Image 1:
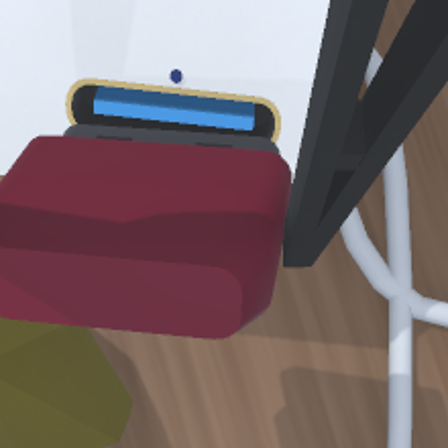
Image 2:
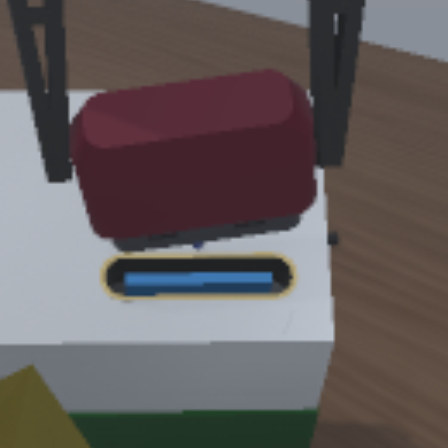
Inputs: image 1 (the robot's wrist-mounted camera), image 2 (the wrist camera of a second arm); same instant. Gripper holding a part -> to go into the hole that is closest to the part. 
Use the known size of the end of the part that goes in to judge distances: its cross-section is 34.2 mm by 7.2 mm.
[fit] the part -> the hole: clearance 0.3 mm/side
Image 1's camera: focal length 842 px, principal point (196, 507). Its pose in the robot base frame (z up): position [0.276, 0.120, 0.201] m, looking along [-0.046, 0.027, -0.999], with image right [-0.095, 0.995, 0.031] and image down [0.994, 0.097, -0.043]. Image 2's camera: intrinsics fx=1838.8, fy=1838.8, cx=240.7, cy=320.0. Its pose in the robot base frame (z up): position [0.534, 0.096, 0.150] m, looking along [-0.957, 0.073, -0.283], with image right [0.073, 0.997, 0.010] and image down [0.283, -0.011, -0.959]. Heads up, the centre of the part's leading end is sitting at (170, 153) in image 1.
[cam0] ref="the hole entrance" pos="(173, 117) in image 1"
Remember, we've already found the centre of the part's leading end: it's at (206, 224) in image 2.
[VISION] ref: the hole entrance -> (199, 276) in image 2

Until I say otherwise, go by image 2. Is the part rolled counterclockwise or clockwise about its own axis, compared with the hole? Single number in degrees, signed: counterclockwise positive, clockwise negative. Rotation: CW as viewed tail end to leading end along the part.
5.0
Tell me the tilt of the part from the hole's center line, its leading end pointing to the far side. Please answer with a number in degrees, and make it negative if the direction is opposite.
1.6
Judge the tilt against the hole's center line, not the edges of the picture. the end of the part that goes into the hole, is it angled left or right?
right
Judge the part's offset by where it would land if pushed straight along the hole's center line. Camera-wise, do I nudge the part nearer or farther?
nearer
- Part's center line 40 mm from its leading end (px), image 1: (107, 292)
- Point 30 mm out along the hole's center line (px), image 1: (159, 198)
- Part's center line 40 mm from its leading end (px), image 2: (187, 109)
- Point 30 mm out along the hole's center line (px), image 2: (206, 198)
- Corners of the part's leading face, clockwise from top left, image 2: (109, 219), (298, 193), (304, 228), (113, 255)
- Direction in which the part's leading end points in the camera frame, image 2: [0.06, 0.40, 0.91]
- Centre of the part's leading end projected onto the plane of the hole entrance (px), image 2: (202, 269)
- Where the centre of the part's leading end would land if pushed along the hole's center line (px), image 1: (177, 108)
